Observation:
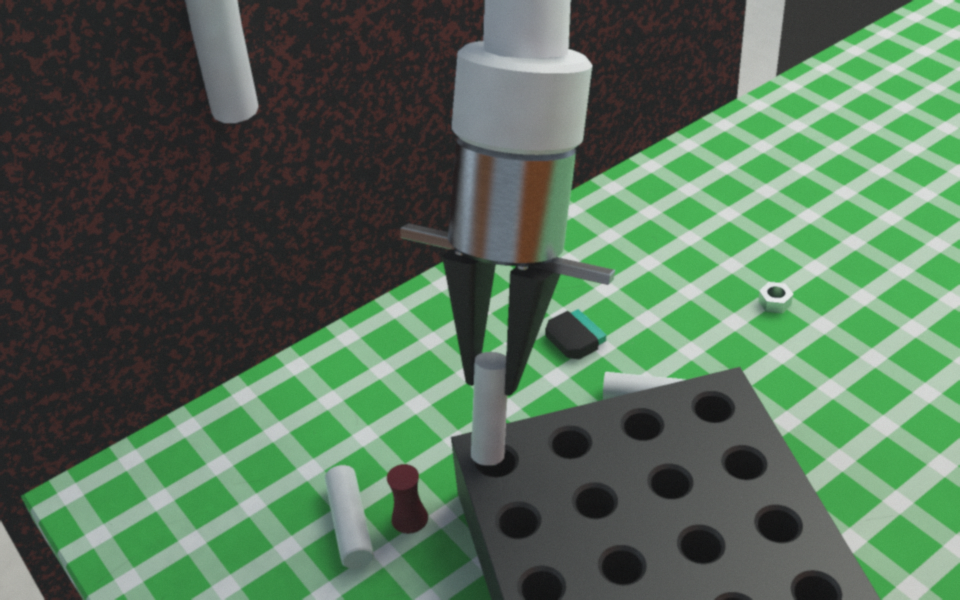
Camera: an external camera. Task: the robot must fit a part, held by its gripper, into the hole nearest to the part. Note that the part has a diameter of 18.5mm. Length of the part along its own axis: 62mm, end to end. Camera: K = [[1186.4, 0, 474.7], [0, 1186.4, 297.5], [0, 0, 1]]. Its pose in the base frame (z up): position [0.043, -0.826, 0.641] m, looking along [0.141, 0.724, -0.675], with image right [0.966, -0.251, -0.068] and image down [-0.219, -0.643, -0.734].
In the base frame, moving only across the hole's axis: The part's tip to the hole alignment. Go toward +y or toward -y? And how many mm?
-y, 2 mm
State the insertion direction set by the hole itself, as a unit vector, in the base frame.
[0.00, 0.00, -1.00]
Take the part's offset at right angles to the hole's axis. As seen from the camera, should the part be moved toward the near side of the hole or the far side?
near
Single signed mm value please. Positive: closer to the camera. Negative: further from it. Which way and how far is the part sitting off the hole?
-1
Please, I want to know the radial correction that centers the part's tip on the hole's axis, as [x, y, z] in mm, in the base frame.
[4.6, -2.3, 0.0]
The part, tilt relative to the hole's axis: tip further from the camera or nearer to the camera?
Nearer
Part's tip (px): (487, 456)
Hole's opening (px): (496, 460)
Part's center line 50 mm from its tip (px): (491, 380)
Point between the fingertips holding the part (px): (490, 388)
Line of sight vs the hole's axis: 39.7°
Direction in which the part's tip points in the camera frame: [-0.04, 0.88, 0.48]
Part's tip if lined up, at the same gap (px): (496, 457)
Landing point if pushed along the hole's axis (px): (487, 459)
